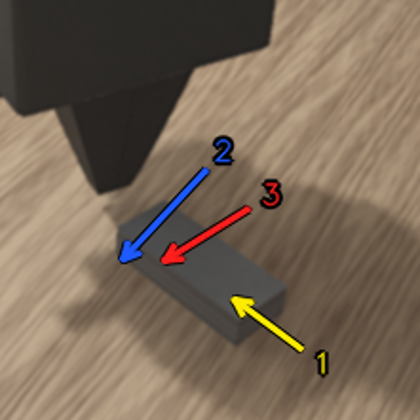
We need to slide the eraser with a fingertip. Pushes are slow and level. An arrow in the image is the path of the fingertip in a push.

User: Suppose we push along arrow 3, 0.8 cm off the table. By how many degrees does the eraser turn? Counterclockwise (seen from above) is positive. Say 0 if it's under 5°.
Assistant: 42

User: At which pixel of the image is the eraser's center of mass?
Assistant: (198, 269)

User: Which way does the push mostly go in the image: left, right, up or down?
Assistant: left

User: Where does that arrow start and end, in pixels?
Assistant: From (247, 209) to (165, 260)
